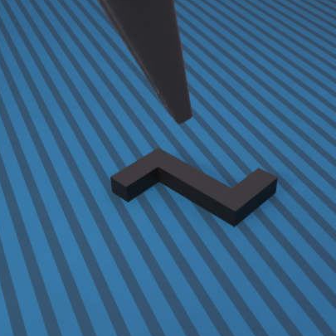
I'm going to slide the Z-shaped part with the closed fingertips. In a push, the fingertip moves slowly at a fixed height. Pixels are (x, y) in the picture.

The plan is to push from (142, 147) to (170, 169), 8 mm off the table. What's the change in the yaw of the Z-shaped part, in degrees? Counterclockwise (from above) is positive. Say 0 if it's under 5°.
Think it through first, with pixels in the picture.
In the picture, it goes mostly right.
The center of mass is at (194, 184).
The push's line passes through the center of mass.
Pushing right, through the center of mass, slides it with almost no turn.
Answer: 0
